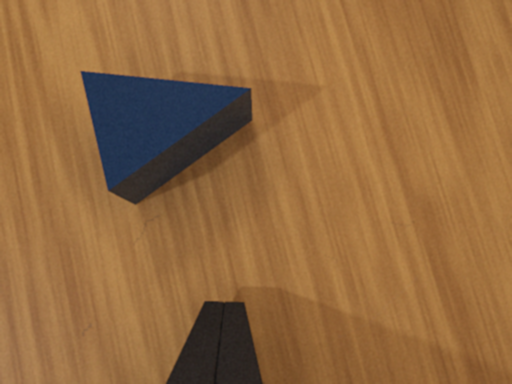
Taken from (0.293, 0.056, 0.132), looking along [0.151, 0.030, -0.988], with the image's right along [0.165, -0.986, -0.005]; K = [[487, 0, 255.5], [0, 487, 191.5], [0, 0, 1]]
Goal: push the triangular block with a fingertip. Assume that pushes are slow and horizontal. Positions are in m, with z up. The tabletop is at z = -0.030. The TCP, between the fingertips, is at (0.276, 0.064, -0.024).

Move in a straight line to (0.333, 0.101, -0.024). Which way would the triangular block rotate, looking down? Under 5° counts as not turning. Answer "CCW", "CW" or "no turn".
CW
